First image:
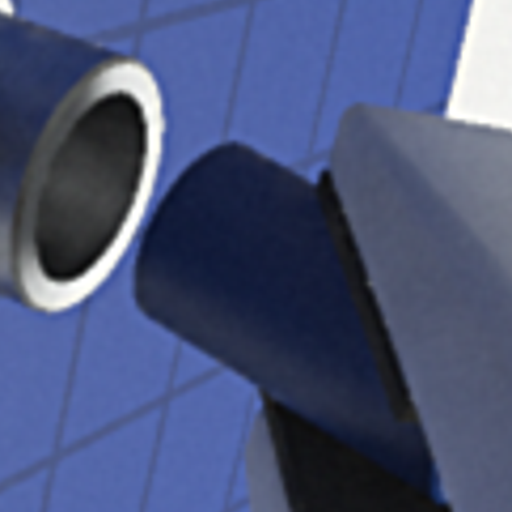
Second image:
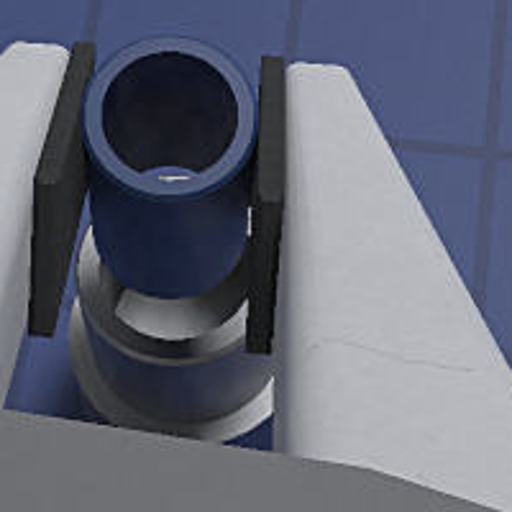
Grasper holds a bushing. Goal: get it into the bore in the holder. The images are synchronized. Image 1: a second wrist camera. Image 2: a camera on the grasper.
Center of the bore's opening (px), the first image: (93, 188)
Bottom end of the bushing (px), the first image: (198, 232)
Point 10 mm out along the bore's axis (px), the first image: (222, 240)
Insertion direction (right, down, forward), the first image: [-0.78, -0.36, 0.51]
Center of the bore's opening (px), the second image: (177, 265)
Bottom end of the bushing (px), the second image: (169, 223)
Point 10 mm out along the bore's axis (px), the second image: (168, 211)
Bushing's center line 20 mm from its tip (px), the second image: (169, 134)
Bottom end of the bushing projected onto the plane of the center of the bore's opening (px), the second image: (176, 267)
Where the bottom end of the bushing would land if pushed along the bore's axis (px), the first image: (91, 188)
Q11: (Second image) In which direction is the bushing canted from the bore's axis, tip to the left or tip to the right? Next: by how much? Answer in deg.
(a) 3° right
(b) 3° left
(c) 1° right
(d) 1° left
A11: b
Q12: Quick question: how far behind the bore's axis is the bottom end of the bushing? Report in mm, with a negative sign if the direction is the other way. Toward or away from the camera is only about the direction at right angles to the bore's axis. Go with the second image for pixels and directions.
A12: 0
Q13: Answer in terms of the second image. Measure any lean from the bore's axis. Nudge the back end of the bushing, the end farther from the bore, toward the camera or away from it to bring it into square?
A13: Away from it
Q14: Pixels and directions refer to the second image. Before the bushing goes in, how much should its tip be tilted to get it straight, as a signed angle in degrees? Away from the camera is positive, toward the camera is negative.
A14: -8°
